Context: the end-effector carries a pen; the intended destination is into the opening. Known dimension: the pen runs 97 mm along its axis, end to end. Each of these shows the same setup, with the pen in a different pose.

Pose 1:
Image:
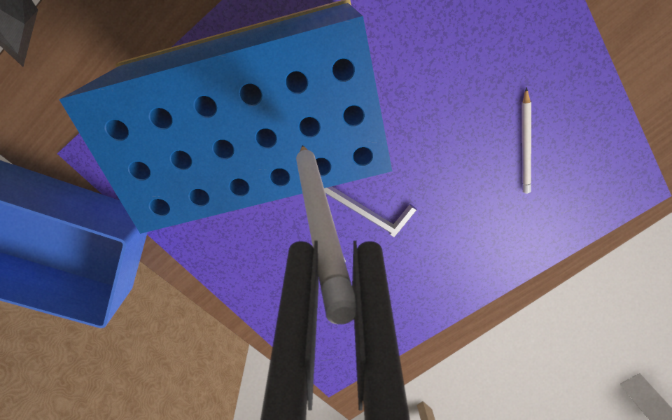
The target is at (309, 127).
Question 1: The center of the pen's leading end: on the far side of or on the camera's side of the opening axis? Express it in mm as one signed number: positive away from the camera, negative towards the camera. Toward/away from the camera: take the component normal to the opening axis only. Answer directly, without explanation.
4.1
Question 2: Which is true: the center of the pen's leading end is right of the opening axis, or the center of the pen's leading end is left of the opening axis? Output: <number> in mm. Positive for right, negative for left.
-3.0
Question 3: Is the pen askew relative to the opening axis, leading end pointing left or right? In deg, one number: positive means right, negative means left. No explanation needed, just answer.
-5
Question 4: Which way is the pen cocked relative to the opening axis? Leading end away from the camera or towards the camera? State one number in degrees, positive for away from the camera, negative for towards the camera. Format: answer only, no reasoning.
0
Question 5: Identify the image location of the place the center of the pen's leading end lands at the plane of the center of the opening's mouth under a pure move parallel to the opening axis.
(302, 135)

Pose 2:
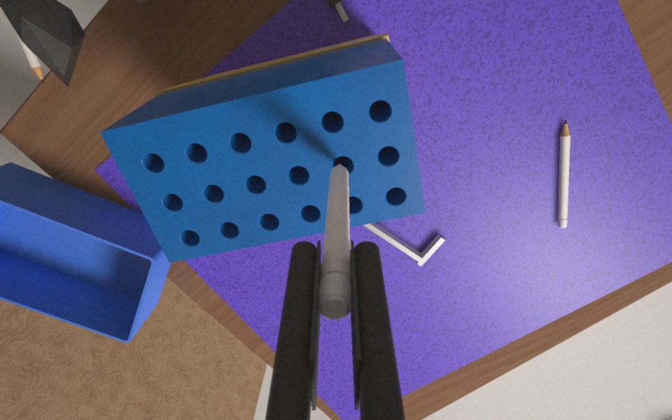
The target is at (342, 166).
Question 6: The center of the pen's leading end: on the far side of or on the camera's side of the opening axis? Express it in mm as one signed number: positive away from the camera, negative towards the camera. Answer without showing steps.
-1.1
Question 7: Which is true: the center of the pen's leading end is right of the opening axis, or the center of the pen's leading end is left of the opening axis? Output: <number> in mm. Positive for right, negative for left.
-1.3
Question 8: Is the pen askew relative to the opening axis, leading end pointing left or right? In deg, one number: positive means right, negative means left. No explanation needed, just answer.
1
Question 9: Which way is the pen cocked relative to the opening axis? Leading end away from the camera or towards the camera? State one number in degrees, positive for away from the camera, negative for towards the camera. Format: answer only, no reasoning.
4
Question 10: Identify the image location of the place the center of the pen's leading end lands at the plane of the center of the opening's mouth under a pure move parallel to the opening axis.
(339, 163)

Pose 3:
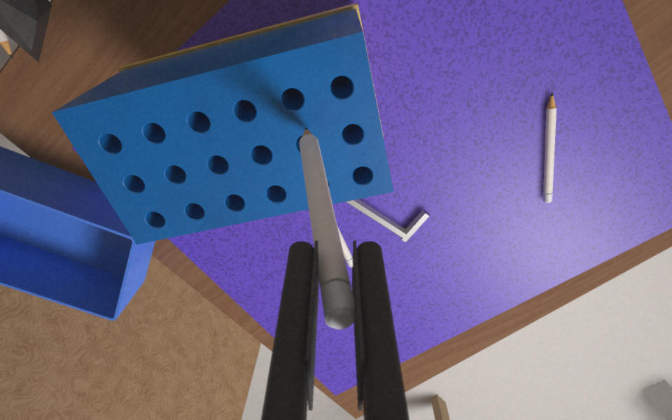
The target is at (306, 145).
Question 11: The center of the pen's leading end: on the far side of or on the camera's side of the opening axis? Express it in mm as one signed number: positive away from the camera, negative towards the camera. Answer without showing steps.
-7.4
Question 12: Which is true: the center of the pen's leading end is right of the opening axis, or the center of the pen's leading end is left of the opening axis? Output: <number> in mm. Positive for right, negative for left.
-1.1
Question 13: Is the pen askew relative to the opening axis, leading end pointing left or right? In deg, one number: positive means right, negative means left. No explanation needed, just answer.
-9
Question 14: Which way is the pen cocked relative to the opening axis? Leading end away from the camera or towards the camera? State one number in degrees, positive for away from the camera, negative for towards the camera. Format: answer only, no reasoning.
-3
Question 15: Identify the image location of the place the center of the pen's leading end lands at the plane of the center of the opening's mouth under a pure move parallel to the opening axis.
(306, 128)

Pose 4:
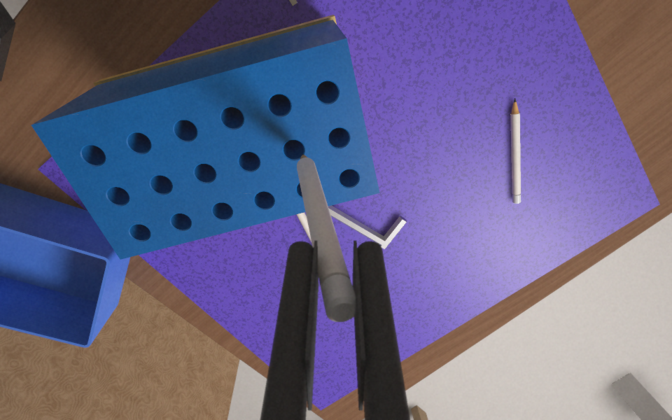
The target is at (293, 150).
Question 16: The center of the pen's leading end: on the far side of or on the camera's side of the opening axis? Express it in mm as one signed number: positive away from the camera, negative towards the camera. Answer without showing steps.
1.2
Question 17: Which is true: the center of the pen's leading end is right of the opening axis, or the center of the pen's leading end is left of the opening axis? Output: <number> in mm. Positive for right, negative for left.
3.8
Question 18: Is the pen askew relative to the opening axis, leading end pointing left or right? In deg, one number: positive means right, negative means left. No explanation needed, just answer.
-4
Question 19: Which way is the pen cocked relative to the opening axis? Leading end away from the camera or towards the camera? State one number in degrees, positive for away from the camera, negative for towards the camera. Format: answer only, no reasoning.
2
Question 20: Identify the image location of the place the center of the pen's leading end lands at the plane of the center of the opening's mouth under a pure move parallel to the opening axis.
(302, 152)

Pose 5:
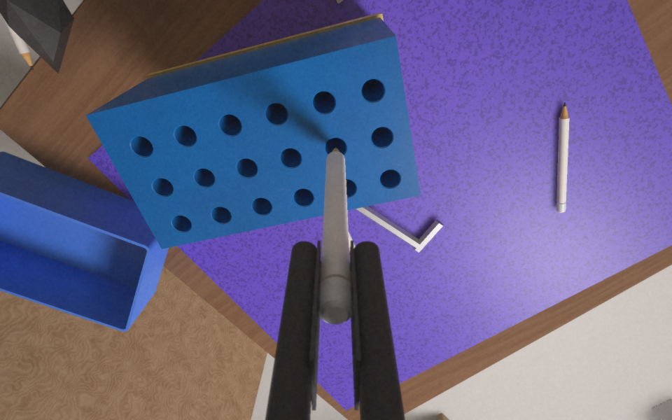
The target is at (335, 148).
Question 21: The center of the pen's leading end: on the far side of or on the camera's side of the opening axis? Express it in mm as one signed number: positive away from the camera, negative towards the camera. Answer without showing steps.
-0.2
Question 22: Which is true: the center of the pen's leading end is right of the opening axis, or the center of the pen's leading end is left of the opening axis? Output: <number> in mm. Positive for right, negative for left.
0.0
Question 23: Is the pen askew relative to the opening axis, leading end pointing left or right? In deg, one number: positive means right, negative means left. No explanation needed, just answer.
0
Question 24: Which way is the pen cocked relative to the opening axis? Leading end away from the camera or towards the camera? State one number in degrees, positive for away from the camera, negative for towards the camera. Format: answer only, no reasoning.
0
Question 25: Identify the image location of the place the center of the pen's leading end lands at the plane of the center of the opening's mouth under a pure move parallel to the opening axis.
(335, 147)

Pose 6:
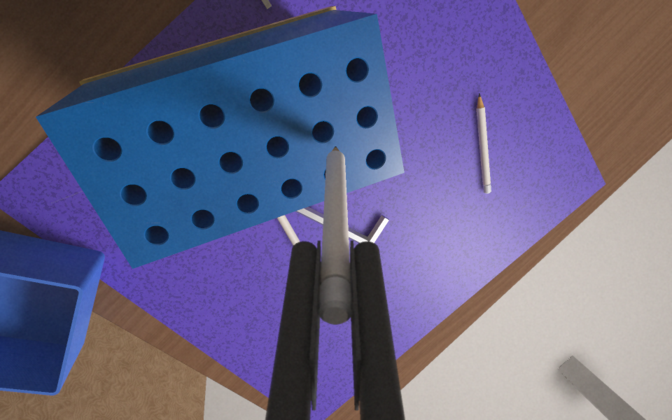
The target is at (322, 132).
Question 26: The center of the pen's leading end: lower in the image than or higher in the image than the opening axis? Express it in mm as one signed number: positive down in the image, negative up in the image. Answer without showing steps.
6.2
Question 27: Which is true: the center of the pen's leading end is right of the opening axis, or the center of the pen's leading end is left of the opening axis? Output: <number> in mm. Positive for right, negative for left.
4.9
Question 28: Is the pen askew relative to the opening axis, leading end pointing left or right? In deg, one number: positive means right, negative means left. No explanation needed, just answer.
15
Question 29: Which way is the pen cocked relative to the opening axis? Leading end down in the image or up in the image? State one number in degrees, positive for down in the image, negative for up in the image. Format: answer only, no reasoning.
-3
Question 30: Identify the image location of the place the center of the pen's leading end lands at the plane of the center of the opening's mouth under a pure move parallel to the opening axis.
(334, 145)

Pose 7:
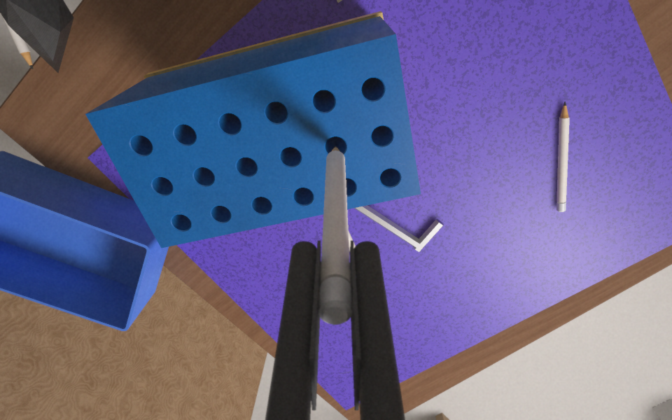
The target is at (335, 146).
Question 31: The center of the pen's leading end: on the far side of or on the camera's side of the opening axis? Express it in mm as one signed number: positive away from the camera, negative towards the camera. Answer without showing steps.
0.0
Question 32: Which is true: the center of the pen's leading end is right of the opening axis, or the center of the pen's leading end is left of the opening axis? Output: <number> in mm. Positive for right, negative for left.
0.0
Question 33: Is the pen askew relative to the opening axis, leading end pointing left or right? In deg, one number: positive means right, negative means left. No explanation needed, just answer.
0
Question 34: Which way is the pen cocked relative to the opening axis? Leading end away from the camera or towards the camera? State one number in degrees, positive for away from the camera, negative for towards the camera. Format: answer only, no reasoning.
0
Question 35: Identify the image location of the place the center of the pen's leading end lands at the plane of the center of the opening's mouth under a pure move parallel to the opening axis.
(335, 146)
